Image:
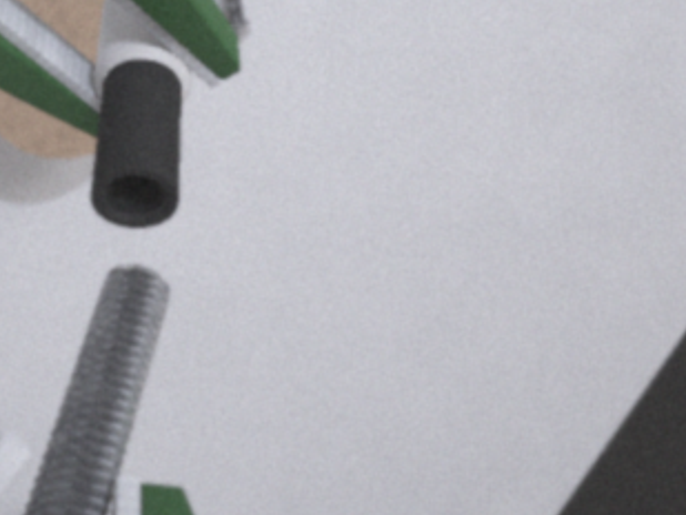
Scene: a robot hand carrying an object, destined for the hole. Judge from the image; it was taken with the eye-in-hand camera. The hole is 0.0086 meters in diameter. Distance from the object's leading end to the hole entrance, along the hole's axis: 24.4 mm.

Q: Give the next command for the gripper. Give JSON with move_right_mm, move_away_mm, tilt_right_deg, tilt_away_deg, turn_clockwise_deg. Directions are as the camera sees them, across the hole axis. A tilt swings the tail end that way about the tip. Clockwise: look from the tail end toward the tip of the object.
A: {"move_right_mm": -1.2, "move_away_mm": 13.4, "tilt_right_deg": 11, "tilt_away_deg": 0, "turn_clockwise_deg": 0}
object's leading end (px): (138, 284)
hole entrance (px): (134, 200)
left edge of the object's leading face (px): (106, 276)
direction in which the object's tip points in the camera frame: [0.24, -0.64, 0.73]
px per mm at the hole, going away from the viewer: 4.6
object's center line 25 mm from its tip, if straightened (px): (125, 496)
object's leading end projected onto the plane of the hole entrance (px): (147, 134)
